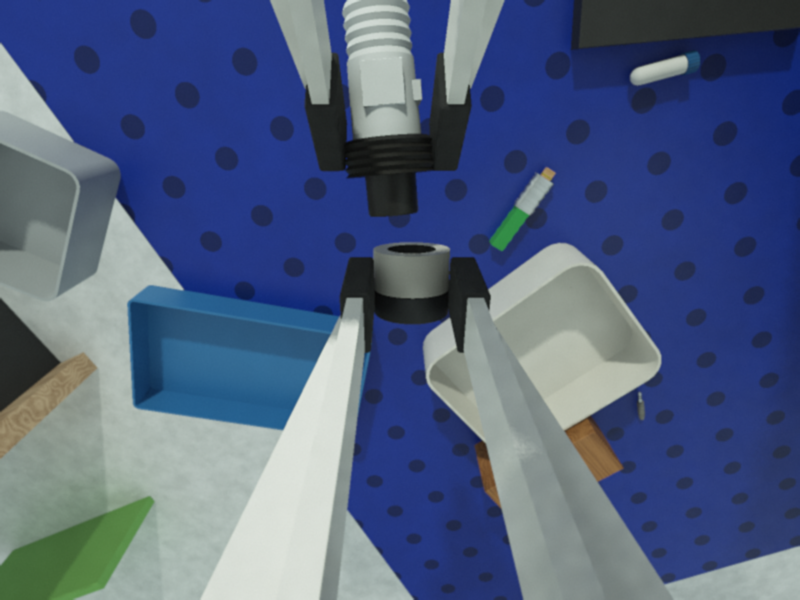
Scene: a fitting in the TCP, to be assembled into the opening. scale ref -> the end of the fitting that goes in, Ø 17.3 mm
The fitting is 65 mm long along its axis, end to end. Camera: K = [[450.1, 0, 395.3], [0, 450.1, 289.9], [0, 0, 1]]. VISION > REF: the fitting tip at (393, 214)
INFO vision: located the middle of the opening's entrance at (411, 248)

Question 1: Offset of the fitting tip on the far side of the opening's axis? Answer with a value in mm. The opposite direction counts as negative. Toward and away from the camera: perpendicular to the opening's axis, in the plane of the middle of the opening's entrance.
-2
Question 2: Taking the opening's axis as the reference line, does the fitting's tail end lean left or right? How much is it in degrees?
left, 5 degrees
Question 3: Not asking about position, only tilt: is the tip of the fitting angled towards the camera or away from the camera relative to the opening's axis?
towards
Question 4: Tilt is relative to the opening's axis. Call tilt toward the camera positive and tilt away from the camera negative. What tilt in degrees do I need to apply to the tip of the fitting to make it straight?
-2°
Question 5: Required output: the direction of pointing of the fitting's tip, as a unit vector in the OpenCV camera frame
[0.09, 0.97, 0.23]
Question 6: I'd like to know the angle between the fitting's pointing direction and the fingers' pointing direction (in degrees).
56 degrees
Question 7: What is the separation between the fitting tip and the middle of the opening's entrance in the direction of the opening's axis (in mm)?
13 mm
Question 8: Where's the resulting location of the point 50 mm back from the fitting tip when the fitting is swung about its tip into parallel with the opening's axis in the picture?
(393, 54)
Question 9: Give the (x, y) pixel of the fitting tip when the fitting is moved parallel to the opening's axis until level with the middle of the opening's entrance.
(393, 250)
